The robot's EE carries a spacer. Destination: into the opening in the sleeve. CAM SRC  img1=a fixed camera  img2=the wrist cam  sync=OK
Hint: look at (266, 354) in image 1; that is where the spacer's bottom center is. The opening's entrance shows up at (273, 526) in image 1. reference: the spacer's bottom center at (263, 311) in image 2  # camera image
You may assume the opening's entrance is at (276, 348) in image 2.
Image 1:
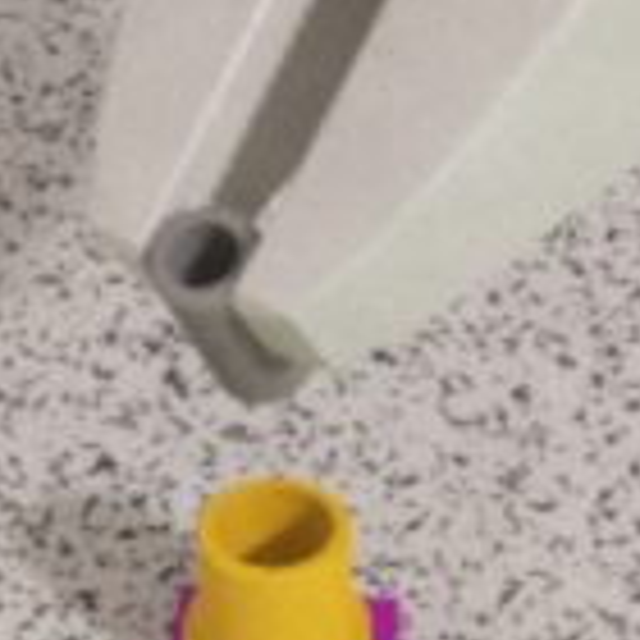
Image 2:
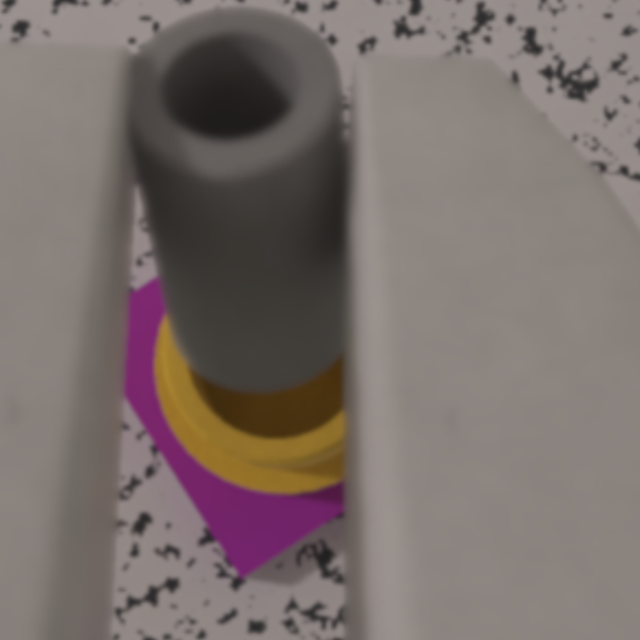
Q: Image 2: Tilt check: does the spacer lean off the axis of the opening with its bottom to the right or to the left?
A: Right

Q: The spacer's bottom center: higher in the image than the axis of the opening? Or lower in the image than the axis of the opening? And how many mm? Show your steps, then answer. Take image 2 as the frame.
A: Bottom at (263, 311), opening at (276, 348)
Gap along the axis ≈ 25.4 mm
Pushed straight in, it lands at (277, 343)
Its miss has a component of 4.3 px toward the top of the picture
Scale that way ≈ 12.91 px/mm
Offset = 4.3 / 12.91 = 0.3 mm
Answer: 0.3 mm higher

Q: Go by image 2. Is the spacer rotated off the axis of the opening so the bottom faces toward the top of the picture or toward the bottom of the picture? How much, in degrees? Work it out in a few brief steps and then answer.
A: Bottom at (263, 311)
20 mm back along its center line: (235, 119)
If it were straight, that would be at (247, 274)
The difference has a component of 161.5 px toward the top of the picture
At about 17.7 px/mm, that's 161.5 / 17.7 = 9.1 mm
Its rear end leans asin(9.1 / 20) = 27° that way, so its bottom points toward the bottom of the picture
Answer: 27° down

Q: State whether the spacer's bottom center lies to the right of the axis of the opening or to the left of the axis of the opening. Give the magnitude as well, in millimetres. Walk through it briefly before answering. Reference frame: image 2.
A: Bottom at (263, 311), opening at (276, 348)
Gap along the axis ≈ 25.4 mm
Pushed straight in, it lands at (277, 343)
Its miss has a component of 0.3 px to the right
Scale that way ≈ 12.94 px/mm
Offset = 0.3 / 12.94 = 0.0 mm
Answer: 0.0 mm
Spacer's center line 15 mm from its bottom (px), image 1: (226, 291)
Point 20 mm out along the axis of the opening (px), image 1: (269, 391)
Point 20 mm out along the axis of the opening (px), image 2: (266, 324)
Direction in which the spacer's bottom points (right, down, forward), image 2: [0.03, 0.58, 0.82]
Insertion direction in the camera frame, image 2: [-0.01, 0.14, 0.99]
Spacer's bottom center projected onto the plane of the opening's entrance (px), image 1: (271, 527)
